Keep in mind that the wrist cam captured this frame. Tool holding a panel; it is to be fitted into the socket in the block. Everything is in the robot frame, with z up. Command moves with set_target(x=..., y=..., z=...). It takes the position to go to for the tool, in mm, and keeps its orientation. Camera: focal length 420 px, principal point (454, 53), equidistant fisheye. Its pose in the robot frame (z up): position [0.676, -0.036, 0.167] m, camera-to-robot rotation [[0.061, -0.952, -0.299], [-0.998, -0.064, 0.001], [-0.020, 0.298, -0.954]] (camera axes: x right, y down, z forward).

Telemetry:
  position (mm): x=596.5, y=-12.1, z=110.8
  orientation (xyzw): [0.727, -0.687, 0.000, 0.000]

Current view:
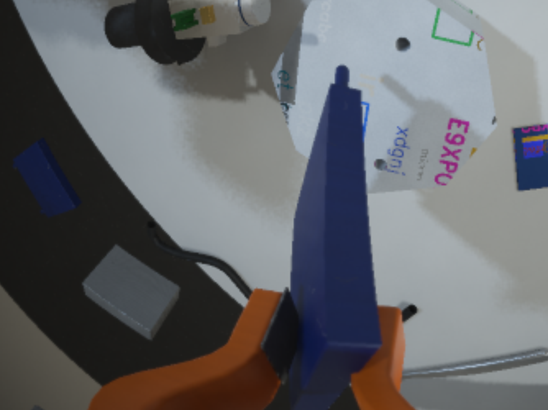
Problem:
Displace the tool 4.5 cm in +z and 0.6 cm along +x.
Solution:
set_target(x=602.5, y=-12.1, z=155.8)
